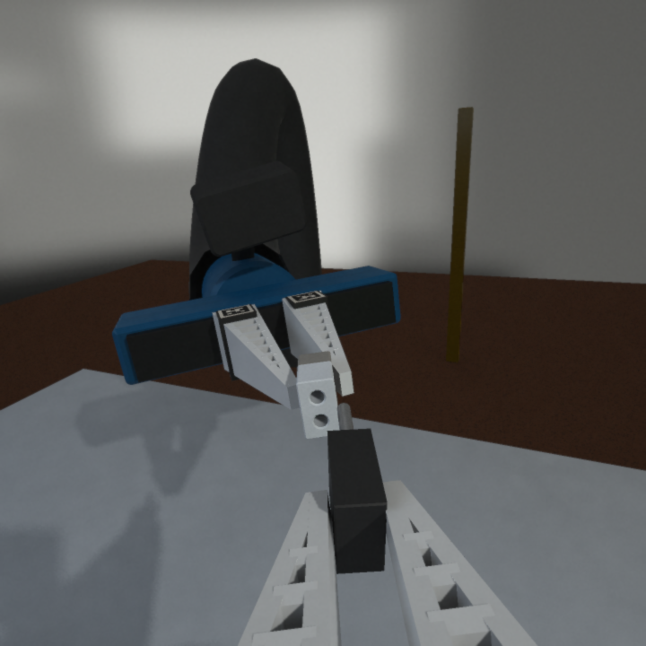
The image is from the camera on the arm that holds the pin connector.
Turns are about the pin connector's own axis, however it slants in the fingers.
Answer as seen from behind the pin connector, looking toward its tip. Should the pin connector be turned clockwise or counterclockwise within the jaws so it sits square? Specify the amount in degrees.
counterclockwise, 6°

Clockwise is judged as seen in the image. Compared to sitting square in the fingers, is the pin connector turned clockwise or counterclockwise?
clockwise

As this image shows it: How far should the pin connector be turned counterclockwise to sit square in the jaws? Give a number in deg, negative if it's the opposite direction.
6

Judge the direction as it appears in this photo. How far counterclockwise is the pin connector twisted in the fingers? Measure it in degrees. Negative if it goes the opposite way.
-6
